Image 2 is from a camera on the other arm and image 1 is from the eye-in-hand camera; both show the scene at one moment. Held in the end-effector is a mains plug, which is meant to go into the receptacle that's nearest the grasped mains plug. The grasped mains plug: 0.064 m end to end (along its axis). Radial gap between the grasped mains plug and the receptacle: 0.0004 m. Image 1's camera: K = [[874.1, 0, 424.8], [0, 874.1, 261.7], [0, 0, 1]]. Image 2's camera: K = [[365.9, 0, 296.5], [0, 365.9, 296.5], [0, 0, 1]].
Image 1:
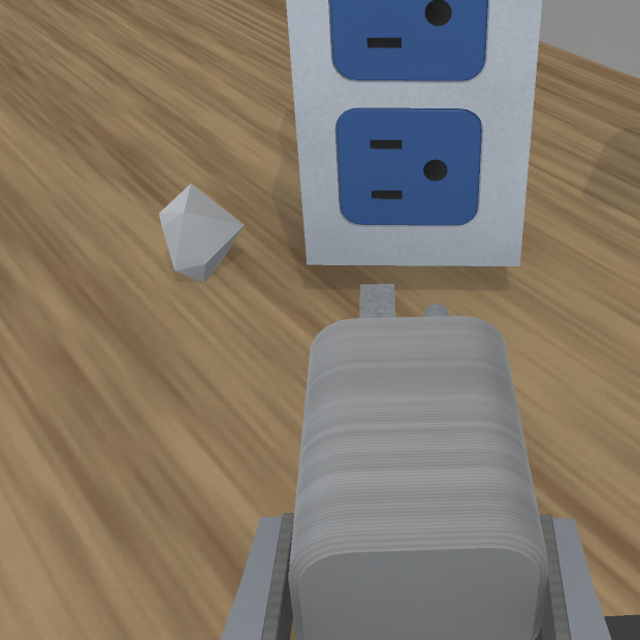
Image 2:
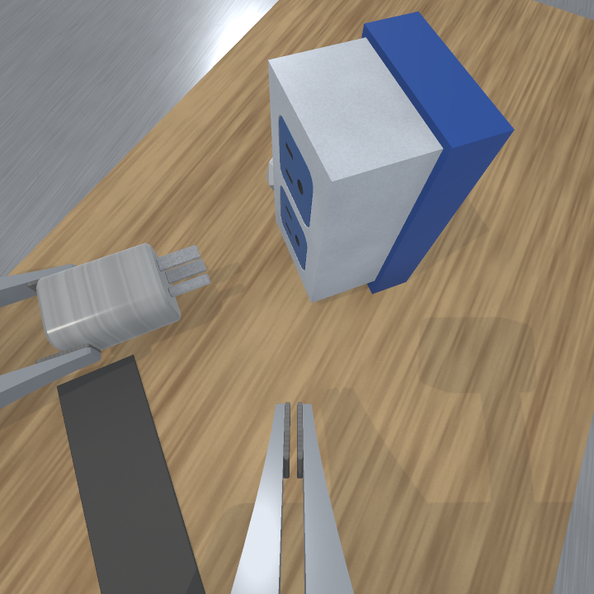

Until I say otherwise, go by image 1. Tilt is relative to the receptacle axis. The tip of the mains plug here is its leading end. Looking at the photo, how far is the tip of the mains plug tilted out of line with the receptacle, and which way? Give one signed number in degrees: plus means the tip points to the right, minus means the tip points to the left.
-3°

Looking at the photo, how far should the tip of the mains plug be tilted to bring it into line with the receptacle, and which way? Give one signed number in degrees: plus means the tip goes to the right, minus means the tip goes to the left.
3°

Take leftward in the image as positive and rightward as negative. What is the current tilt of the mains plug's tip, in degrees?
3°

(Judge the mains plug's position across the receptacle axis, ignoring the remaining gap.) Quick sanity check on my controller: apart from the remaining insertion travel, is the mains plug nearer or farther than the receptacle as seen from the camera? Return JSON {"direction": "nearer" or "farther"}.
{"direction": "farther"}

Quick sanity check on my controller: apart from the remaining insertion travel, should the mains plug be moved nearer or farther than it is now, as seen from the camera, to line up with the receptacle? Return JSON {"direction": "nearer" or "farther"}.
{"direction": "nearer"}
